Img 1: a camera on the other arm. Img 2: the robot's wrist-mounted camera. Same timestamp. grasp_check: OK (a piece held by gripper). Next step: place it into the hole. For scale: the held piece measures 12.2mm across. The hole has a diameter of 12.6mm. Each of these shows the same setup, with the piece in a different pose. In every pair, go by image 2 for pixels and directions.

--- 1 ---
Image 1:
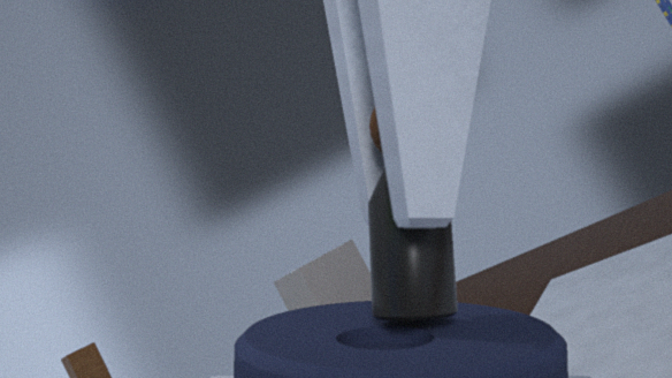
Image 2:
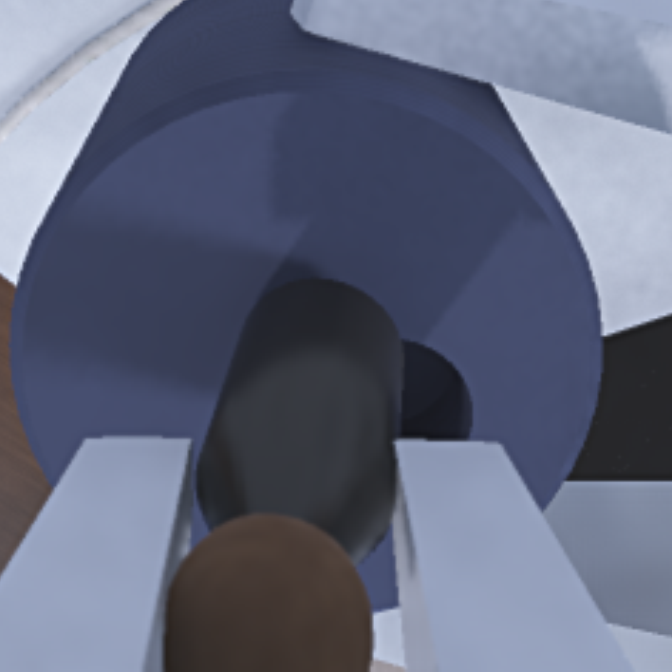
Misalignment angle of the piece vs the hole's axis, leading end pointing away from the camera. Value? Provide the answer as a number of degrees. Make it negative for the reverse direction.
-0.2

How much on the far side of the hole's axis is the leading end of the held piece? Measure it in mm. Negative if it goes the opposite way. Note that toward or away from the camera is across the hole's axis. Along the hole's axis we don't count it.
-6

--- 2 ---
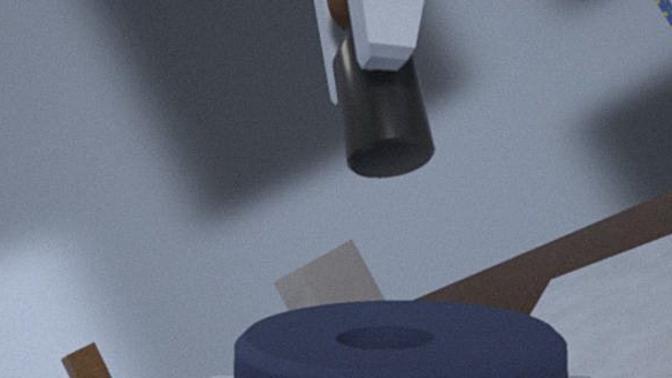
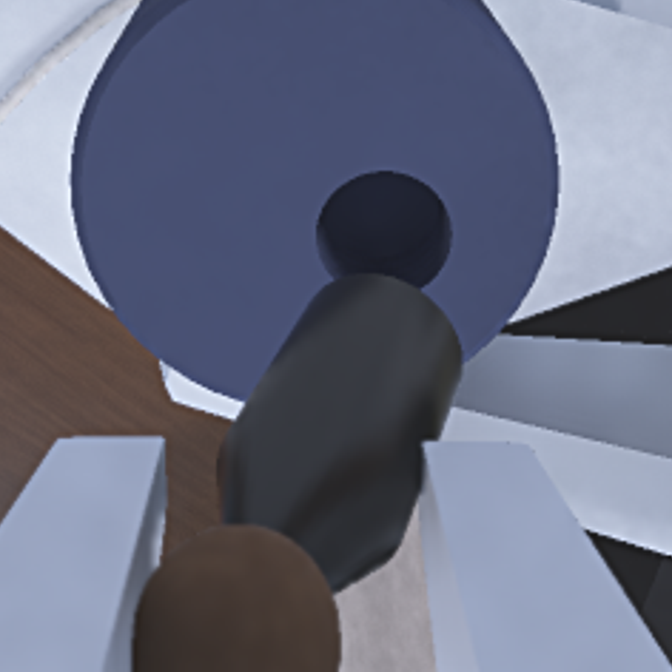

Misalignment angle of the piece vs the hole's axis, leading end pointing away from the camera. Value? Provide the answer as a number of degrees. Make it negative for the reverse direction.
-1.7

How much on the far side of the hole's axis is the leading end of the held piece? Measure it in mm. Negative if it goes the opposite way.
-2

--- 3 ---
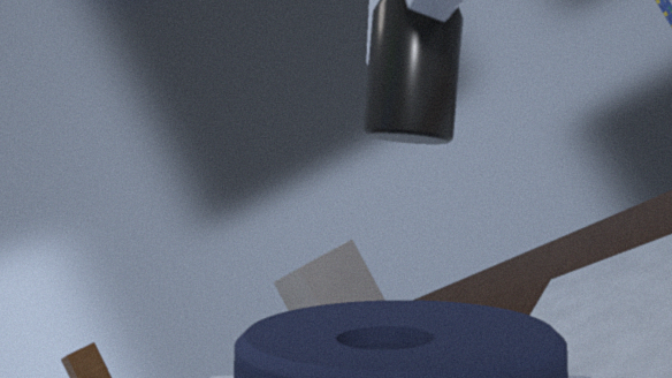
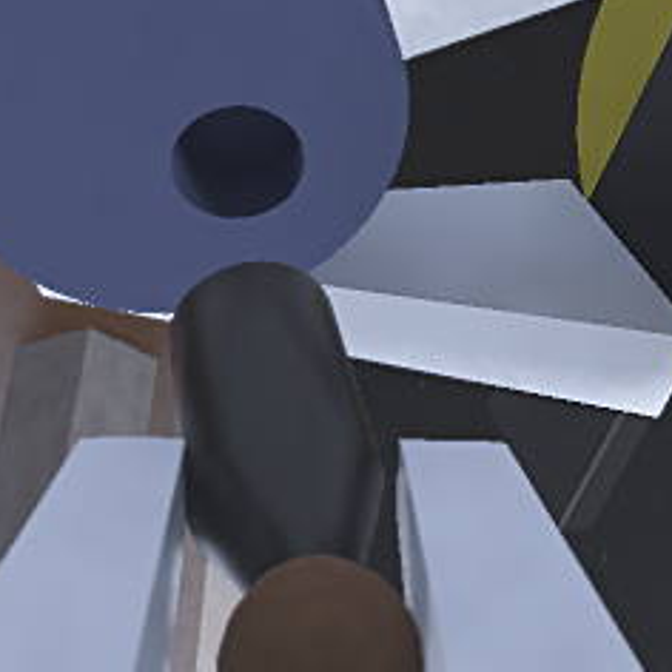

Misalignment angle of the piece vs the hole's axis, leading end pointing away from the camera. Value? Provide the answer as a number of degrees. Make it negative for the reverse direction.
3.4

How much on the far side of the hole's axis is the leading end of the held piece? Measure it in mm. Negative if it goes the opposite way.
-3

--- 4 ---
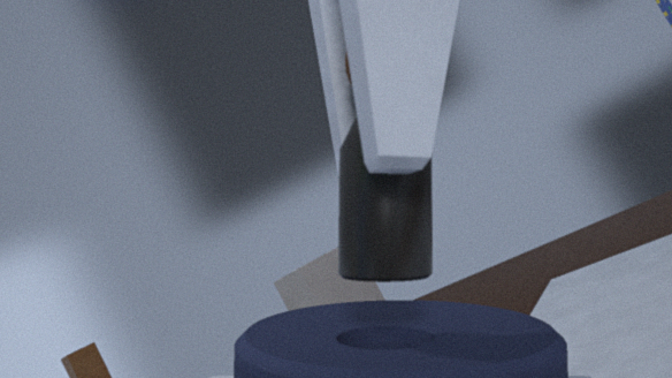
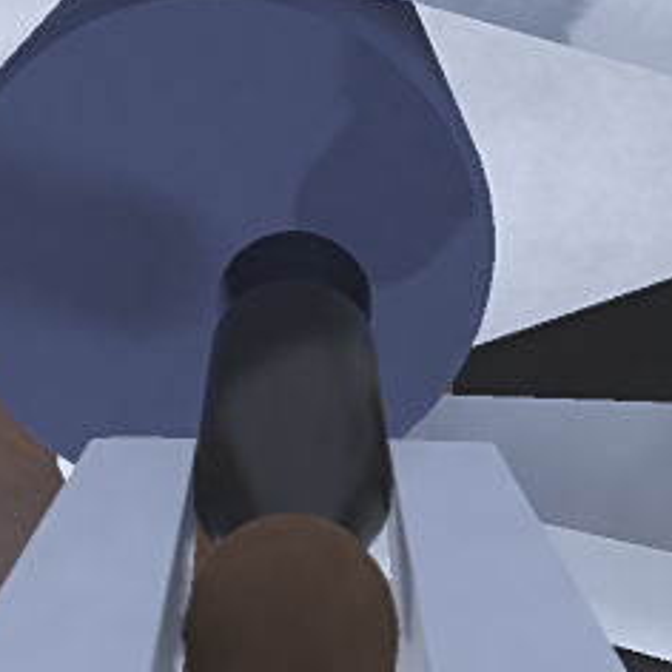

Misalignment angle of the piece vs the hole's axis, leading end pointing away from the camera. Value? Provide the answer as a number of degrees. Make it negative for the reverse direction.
0.0

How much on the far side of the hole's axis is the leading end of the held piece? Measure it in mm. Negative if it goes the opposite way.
0

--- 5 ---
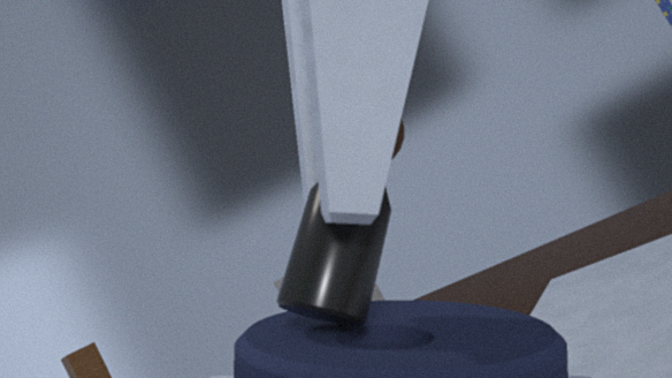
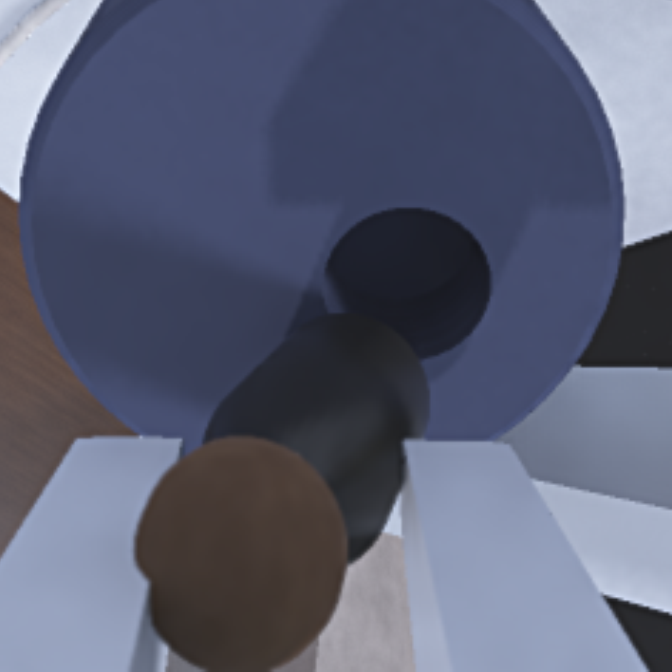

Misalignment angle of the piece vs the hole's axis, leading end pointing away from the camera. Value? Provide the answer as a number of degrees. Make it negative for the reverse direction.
18.7

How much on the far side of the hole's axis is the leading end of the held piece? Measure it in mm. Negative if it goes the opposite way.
7

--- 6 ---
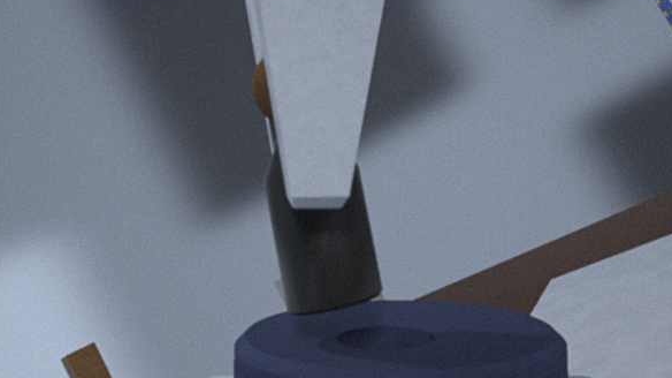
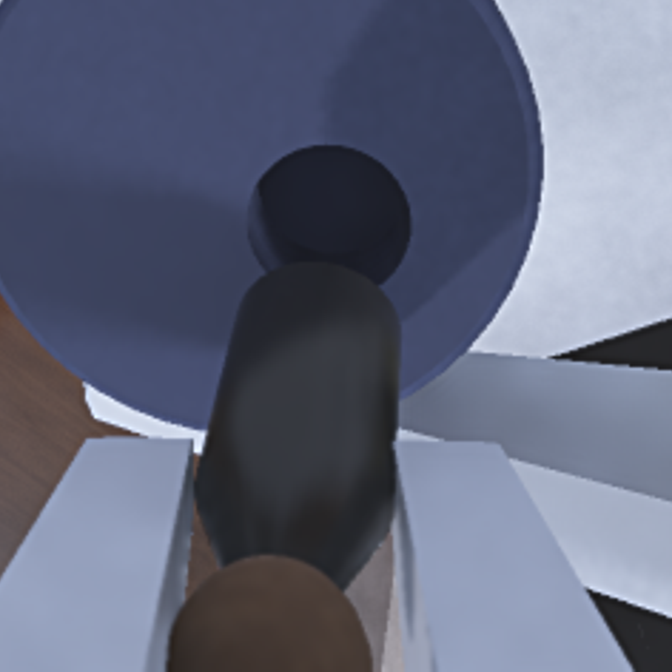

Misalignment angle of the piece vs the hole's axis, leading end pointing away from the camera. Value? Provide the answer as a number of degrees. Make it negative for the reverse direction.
-11.1

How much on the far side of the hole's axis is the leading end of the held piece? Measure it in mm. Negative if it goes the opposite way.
6
